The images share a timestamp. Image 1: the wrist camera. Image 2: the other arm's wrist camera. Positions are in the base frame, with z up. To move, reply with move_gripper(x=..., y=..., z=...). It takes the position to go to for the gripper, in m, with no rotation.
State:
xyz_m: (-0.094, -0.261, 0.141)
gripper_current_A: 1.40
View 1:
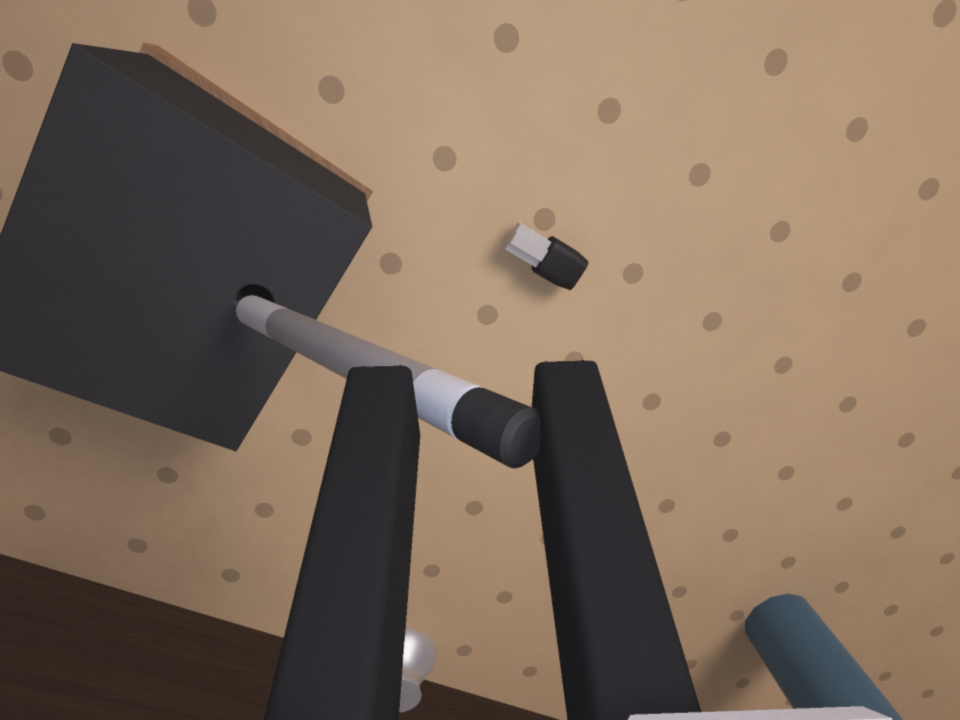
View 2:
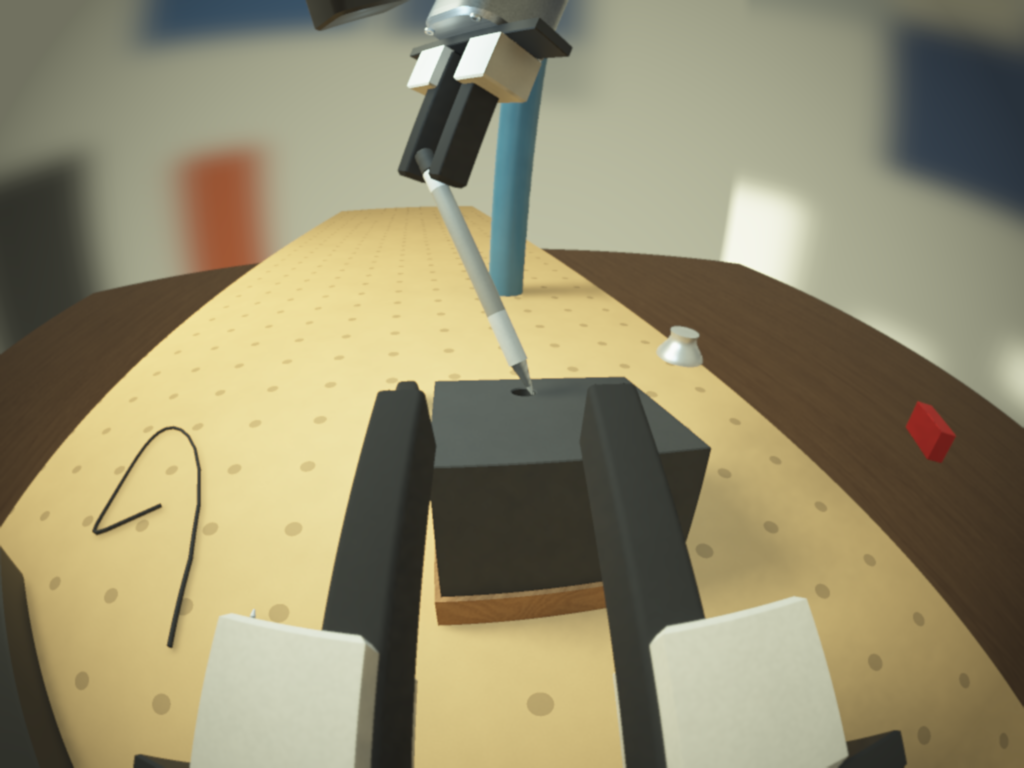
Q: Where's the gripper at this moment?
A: (-0.094, -0.261, 0.141)
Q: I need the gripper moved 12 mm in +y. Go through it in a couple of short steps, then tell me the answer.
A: Now at (-0.094, -0.261, 0.141)
Move by (0.000, 0.012, 0.000)
x: -0.094 + 0.000 = -0.094
y: -0.261 + 0.012 = -0.249
z: 0.141 + 0.000 = 0.141
Answer: move_gripper(x=-0.094, y=-0.249, z=0.141)
